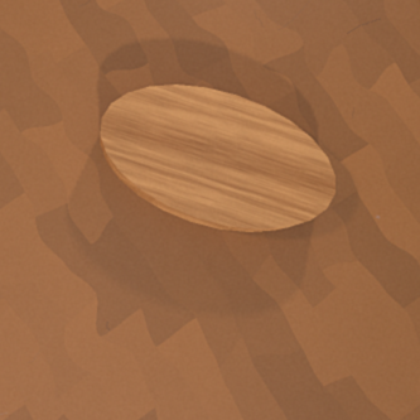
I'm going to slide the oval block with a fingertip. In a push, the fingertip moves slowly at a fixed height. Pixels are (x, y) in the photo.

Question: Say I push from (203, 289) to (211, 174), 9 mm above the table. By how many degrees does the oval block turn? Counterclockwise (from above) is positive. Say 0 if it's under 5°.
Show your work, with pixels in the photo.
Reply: In the photo, it goes mostly up.
The center of mass is at (212, 159).
The push's line passes through the center of mass.
Pushing up, through the center of mass, slides it with almost no turn.
Answer: 0
